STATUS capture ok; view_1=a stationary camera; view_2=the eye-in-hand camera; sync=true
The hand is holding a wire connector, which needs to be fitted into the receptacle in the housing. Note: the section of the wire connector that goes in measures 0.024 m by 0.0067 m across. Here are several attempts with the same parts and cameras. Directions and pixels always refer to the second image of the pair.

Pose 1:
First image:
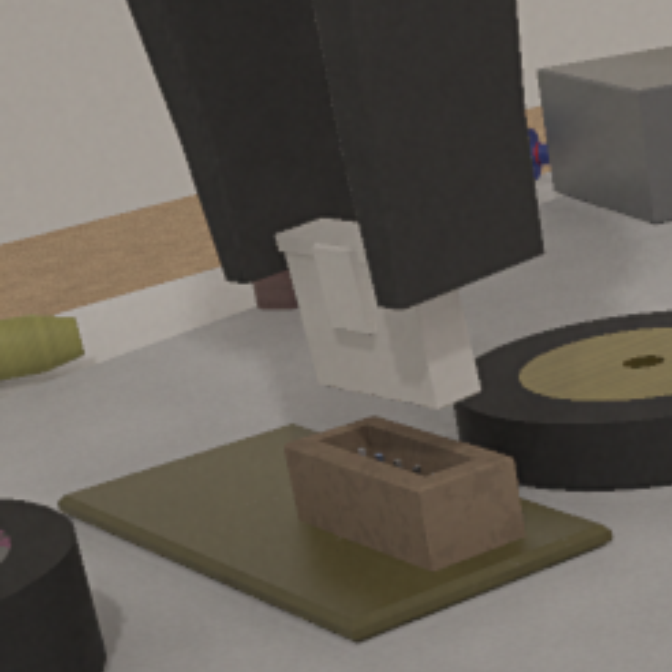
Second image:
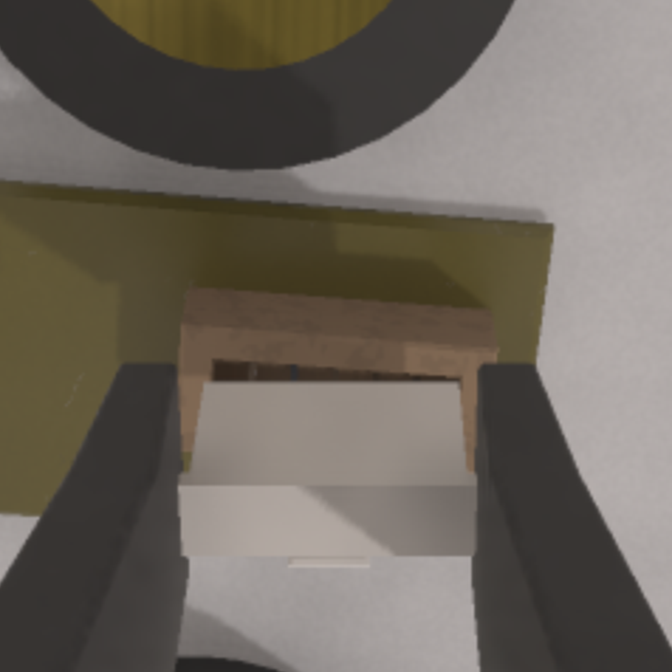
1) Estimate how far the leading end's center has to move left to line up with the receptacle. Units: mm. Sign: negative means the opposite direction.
-0.2

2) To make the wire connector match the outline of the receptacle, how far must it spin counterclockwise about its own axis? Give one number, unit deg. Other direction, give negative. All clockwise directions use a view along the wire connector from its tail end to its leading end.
-4.9

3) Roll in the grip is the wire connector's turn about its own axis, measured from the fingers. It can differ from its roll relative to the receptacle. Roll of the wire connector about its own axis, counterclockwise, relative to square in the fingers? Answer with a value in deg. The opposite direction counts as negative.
0.0

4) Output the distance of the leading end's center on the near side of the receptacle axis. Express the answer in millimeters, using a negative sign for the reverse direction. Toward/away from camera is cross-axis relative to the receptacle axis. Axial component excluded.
2.3

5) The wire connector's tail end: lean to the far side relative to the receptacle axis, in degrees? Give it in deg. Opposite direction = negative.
3.5
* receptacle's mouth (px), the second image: [334, 402]
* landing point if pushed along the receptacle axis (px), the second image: [332, 381]
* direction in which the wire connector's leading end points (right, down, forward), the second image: [0.00, -0.51, 0.86]

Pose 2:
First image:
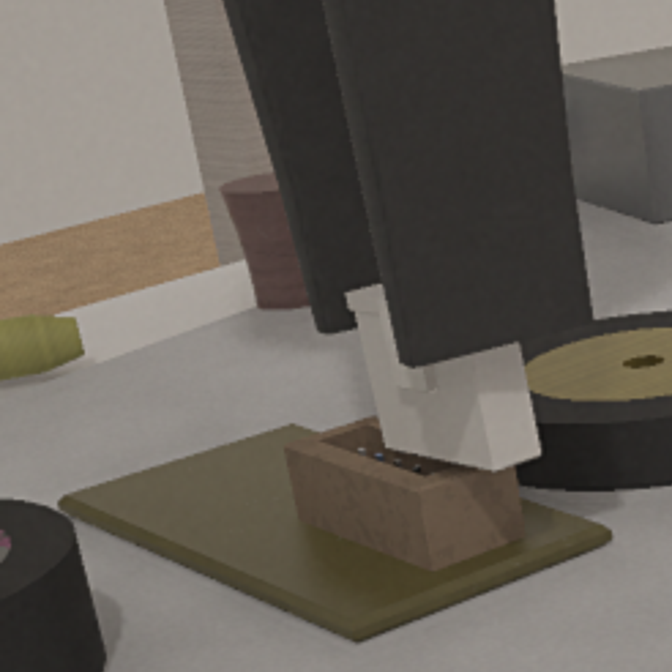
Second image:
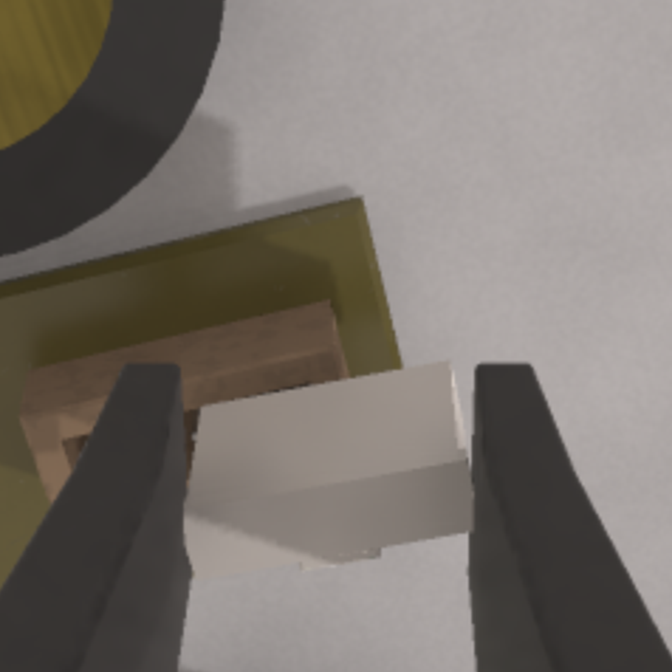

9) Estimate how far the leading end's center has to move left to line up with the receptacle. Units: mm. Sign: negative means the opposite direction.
13.3

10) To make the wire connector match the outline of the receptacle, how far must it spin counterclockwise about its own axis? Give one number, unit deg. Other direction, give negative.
0.7

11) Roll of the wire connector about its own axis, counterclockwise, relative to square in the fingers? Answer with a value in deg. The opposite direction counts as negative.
11.9

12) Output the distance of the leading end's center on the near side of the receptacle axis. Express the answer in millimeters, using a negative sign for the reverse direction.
3.7

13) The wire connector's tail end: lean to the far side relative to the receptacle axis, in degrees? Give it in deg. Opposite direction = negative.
1.0
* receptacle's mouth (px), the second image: [195, 444]
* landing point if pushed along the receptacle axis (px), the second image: [331, 403]
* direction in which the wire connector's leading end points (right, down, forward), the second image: [0.00, -0.51, 0.86]

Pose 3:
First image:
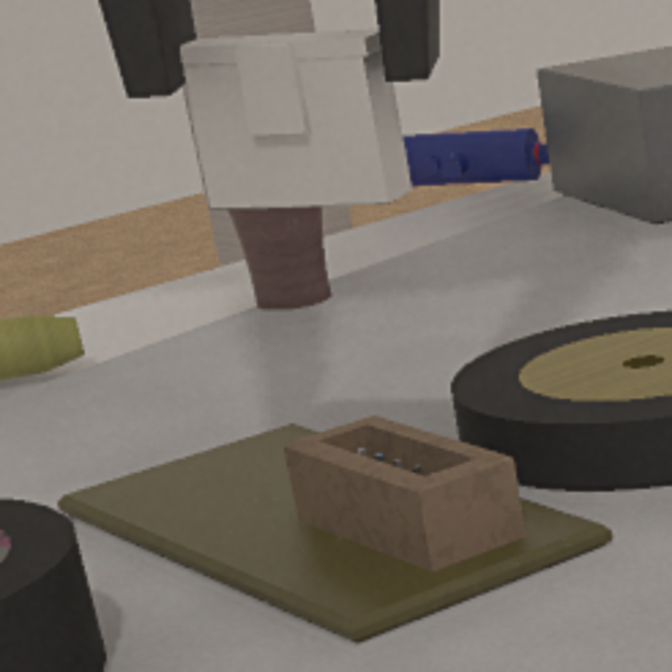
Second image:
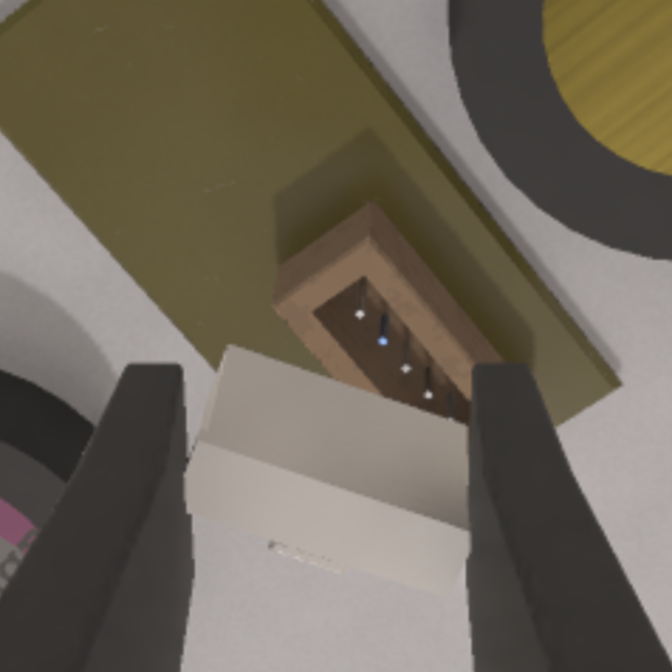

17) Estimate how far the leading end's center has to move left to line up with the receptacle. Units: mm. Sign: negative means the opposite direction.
-6.7

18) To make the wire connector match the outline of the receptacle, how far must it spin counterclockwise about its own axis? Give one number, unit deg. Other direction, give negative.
-32.0

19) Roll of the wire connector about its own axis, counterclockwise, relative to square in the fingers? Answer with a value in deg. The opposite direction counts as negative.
-20.3

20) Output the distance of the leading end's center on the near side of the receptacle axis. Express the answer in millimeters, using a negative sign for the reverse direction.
10.6

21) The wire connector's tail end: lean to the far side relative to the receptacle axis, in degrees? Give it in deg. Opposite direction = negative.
0.0
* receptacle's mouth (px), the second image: [405, 374]
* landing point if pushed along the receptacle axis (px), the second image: [351, 283]
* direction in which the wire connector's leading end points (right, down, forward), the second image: [0.04, -0.50, 0.86]

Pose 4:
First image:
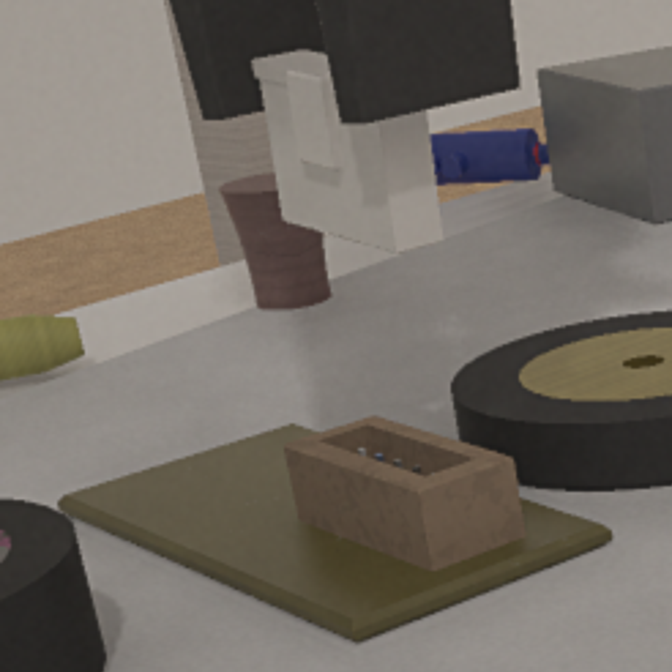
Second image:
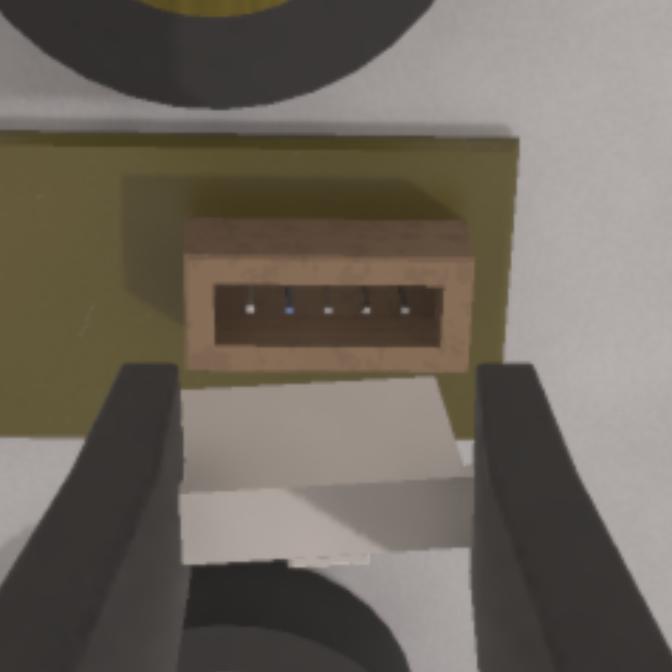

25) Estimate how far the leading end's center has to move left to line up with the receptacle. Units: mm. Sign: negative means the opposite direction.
-2.6

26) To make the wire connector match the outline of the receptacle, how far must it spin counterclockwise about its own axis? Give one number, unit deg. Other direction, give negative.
-1.9

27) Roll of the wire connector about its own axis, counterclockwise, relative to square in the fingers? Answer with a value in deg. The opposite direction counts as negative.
0.0

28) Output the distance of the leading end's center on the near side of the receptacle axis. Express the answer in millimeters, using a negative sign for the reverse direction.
2.7

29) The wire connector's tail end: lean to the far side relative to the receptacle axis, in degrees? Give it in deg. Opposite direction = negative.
0.2
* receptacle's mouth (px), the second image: [328, 316]
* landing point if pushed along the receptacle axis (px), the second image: [303, 295]
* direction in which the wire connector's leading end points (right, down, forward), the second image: [-0.12, -0.50, 0.86]

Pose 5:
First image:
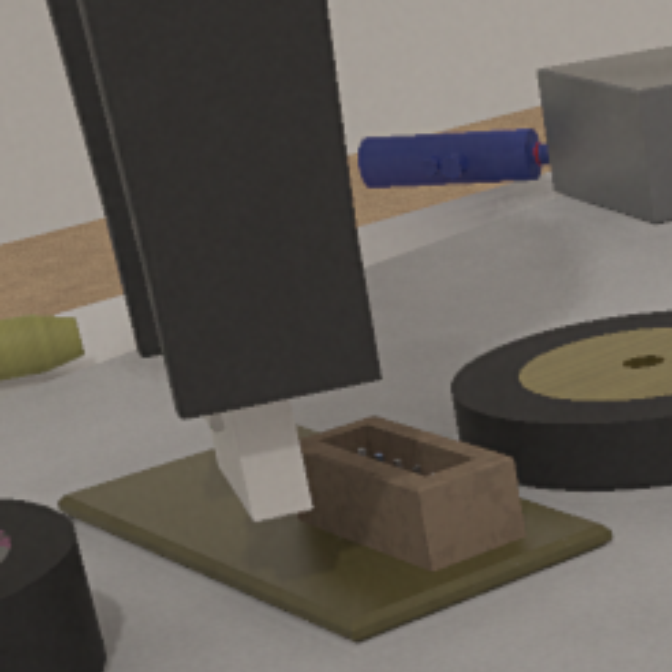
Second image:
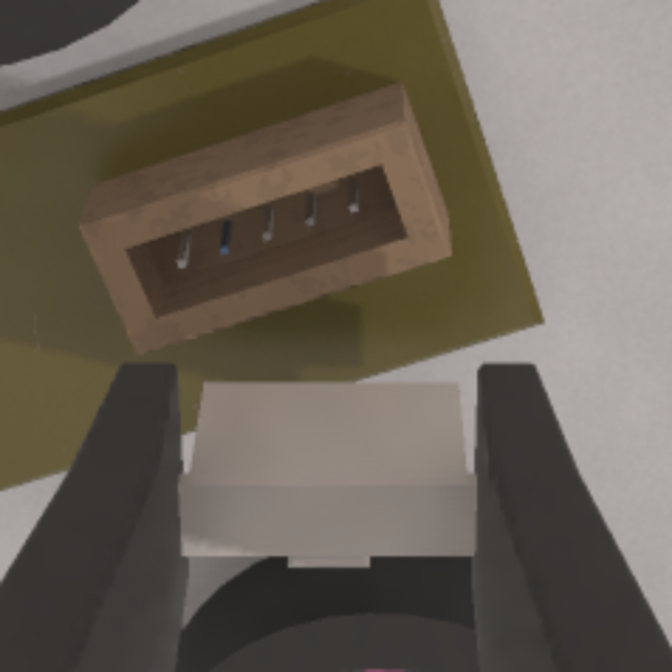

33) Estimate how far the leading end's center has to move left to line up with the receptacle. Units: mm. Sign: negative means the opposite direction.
7.0

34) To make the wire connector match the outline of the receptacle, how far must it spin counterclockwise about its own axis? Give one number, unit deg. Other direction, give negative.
19.1

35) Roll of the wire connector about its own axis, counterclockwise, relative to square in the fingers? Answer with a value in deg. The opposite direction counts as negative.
0.0

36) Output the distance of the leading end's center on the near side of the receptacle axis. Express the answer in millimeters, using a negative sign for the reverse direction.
-16.8

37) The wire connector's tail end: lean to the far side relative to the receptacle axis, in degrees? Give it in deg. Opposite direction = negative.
0.1
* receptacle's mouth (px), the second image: [266, 243]
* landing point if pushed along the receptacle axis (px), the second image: [331, 410]
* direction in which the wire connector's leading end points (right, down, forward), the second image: [0.00, -0.51, 0.86]

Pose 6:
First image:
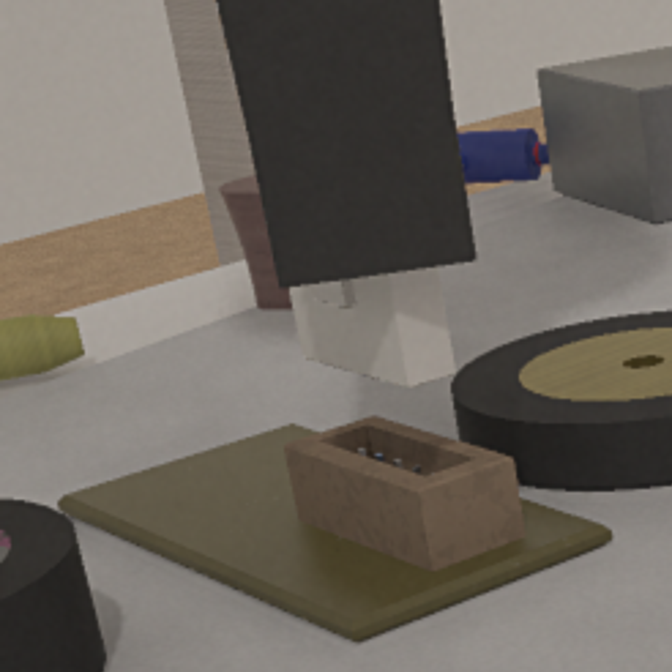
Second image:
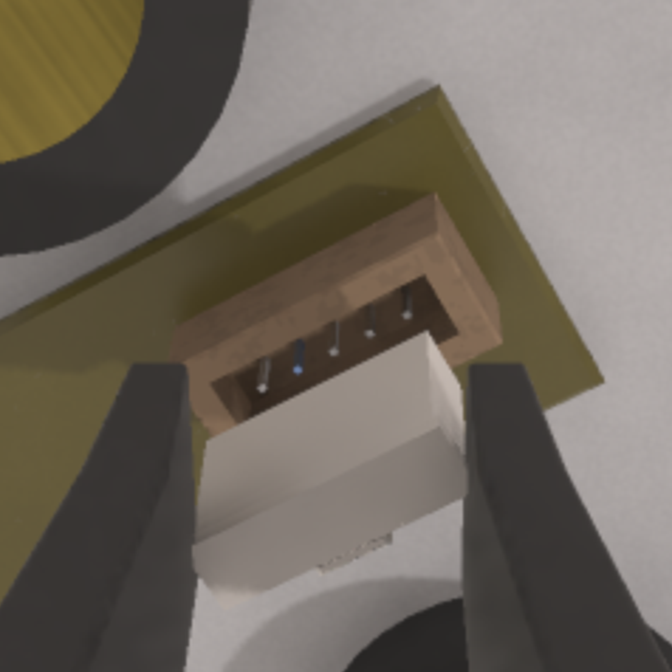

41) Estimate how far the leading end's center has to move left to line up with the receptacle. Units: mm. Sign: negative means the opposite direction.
0.1

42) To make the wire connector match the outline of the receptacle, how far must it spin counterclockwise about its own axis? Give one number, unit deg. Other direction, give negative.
0.0

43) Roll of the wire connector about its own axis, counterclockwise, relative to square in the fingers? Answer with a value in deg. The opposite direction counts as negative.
29.3

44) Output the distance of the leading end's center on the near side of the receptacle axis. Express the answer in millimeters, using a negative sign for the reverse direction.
-0.2

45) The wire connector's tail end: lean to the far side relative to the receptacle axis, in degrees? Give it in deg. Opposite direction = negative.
0.0
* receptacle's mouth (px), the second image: [333, 358]
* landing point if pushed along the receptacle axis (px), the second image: [334, 360]
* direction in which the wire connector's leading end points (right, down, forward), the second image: [0.00, -0.51, 0.86]
